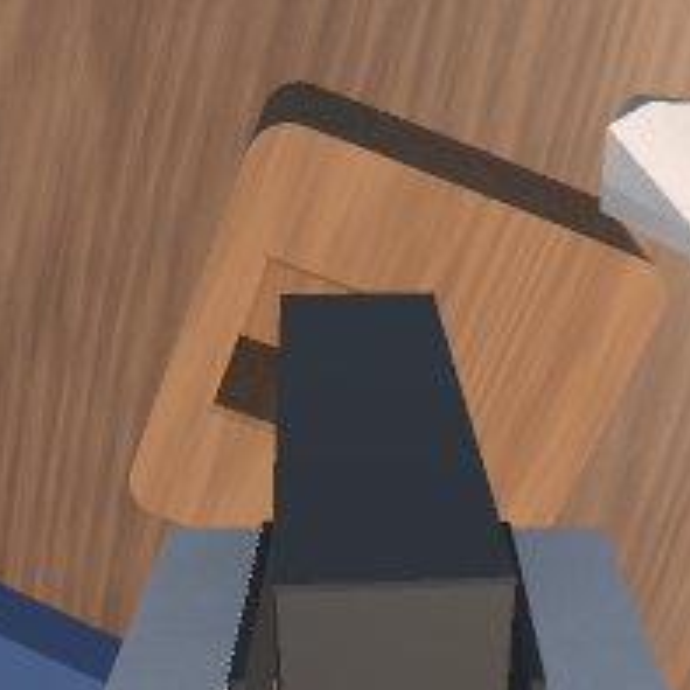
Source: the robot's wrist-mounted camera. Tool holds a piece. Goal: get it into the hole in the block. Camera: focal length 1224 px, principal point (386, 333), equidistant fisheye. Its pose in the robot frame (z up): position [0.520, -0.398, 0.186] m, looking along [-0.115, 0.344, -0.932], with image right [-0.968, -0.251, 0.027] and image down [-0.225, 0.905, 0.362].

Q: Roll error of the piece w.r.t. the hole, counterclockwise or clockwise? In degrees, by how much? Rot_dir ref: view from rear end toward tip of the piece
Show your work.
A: Across its tip, its midline runs from (286, 363) to (428, 360)
Matched to the hole, that would run from (290, 338) to (422, 384)
So it's rolled about 22° counterclockwise
Answer: counterclockwise, 22°
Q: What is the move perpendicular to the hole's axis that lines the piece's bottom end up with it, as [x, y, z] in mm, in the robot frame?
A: [4.8, 4.0, 0.0]
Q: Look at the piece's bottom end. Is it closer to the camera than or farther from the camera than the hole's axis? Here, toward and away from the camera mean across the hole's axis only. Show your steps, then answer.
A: Tip at (357, 361), hole at (315, 364)
Gap along the axis ≈ 5.8 mm
Pushed straight in, it lands at (357, 345)
Its miss has a component of 19.8 px closer to the camera
Scale that way ≈ 6.85 px/mm
Offset = 19.8 / 6.85 = 2.9 mm
Answer: closer
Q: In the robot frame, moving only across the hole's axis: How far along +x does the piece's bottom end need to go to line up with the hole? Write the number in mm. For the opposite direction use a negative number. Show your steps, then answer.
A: Move right ≈ -5.5 mm, along [-0.98, -0.21, 0.00]
Move farther from the camera ≈ 2.9 mm, along [-0.21, 0.98, 0.00]
x: -5.5 × -0.98 + 2.9 × -0.21 = 4.8 mm
Answer: 4.8
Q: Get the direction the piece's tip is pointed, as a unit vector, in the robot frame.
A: [0.04, -0.01, -1.00]
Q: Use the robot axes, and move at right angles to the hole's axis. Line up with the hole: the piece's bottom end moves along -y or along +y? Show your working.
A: Move right ≈ -5.5 mm, along [-0.98, -0.21, 0.00]
Move farther from the camera ≈ 2.9 mm, along [-0.21, 0.98, 0.00]
y: -5.5 × -0.21 + 2.9 × 0.98 = 4.0 mm
Answer: +y
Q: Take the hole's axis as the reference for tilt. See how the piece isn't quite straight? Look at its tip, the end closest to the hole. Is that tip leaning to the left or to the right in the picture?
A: Left
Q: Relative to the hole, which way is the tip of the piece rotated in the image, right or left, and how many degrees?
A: Left, 2 degrees
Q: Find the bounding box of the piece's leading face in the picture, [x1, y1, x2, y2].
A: [284, 293, 429, 427]
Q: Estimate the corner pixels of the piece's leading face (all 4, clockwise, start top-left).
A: (284, 296), (429, 293), (426, 423), (288, 427)
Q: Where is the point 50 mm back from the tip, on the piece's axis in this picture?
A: (381, 573)
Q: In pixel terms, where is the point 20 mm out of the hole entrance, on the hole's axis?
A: (311, 427)
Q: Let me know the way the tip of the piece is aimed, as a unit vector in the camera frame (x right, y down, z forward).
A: [-0.07, -0.38, 0.92]
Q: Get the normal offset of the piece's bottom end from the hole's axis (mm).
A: 6.2 mm
